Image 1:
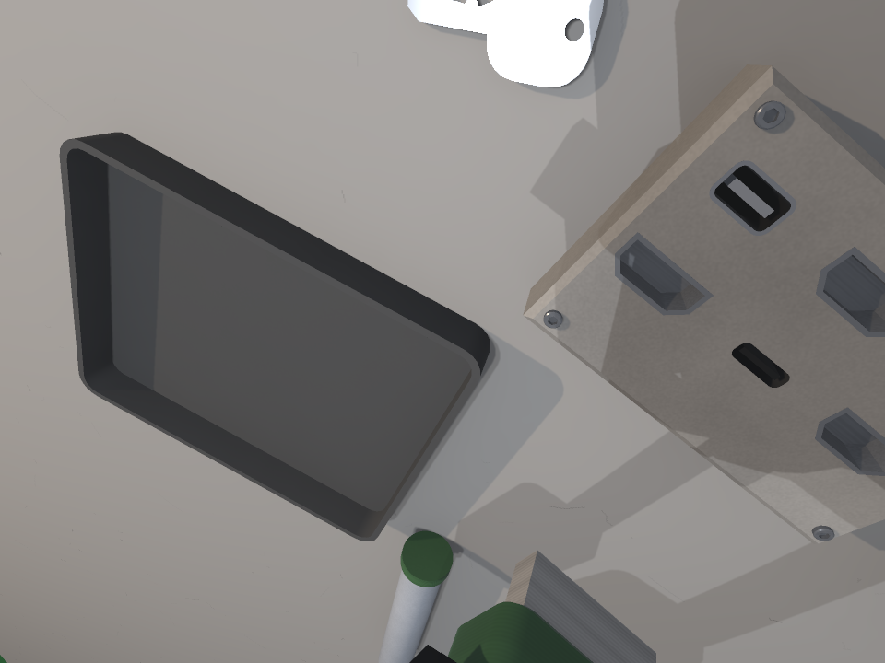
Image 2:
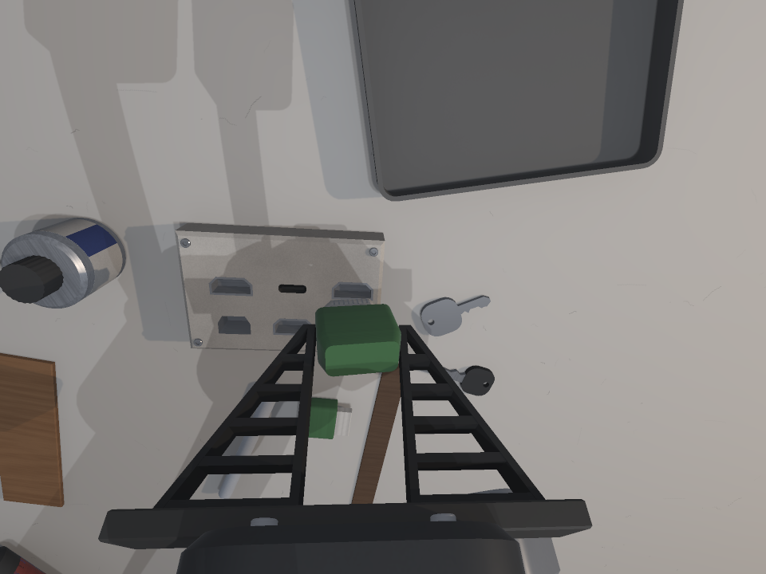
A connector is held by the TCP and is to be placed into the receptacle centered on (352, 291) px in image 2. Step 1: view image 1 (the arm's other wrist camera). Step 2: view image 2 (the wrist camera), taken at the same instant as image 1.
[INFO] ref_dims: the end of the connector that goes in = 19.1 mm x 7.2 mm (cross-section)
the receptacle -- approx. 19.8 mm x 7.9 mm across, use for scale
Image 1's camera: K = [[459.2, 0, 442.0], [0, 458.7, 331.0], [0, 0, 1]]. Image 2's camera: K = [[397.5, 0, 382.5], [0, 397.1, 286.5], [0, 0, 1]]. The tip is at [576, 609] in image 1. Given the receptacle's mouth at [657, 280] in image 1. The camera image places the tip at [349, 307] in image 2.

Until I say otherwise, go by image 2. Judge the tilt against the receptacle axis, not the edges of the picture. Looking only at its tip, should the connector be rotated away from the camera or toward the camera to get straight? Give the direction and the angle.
Away from the camera, 2°
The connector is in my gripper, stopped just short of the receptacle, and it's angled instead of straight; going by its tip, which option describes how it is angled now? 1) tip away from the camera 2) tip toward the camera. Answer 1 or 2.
2
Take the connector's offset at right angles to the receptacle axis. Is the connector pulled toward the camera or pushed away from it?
pulled
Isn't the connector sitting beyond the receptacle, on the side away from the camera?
No
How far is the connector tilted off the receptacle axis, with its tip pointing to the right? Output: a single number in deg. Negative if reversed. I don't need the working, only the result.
-8
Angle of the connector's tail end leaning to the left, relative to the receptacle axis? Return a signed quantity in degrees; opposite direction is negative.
-8
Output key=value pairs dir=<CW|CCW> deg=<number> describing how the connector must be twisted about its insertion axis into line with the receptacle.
dir=CW deg=2
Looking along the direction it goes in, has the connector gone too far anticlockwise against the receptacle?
Yes
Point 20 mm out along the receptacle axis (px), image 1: [668, 322]
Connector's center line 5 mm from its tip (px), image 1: [571, 646]
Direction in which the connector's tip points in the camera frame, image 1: [0.37, -0.38, 0.85]
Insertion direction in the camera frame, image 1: [0.28, -0.49, 0.82]
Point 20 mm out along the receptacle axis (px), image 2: [351, 307]
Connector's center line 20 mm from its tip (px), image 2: [357, 337]
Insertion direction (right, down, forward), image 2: [-0.05, -0.38, 0.92]
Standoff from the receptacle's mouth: 67 mm
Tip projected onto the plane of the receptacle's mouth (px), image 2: [352, 251]
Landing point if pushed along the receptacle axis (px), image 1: [587, 343]
